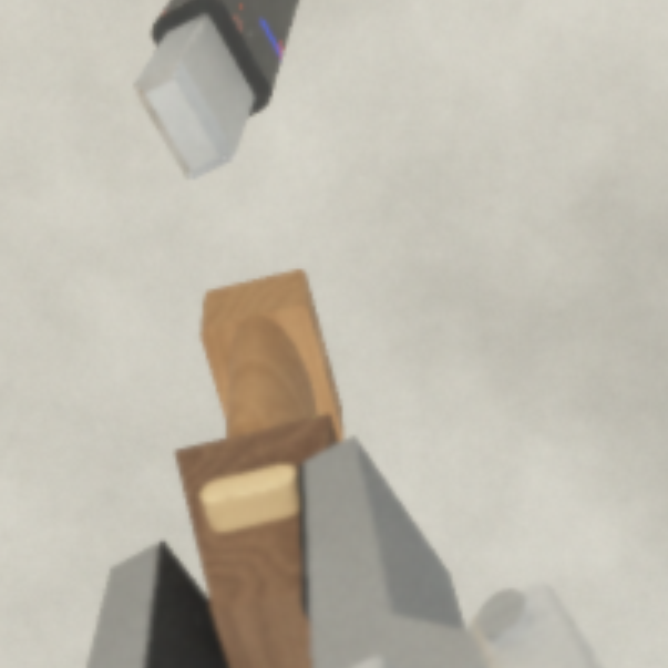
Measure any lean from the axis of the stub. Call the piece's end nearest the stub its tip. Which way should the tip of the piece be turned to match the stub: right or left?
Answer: Right
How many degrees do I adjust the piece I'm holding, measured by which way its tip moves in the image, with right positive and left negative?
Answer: 5.3°
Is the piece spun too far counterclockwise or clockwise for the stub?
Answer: Clockwise
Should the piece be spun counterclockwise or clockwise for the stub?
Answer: Counterclockwise
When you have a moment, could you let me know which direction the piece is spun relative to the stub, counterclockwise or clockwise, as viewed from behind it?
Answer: Clockwise
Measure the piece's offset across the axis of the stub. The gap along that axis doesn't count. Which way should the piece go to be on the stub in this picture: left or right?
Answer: left
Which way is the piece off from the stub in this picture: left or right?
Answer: right
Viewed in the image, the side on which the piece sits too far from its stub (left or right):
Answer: Right
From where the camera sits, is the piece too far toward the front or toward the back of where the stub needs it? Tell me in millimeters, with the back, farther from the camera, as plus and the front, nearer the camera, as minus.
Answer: +21 mm
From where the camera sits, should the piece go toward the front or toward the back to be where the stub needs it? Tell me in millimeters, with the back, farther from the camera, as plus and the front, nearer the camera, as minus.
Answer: -21 mm
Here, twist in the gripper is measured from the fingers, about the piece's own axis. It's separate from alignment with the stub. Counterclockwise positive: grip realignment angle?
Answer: +17.4°
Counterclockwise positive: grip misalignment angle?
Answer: -17.4°
